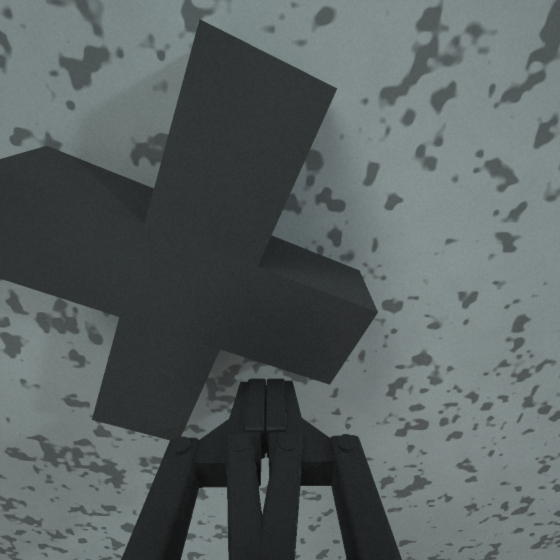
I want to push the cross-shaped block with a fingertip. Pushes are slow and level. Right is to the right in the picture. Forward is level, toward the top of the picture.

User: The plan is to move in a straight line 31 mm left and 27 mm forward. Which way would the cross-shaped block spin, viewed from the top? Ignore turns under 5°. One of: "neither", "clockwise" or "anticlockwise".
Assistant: clockwise
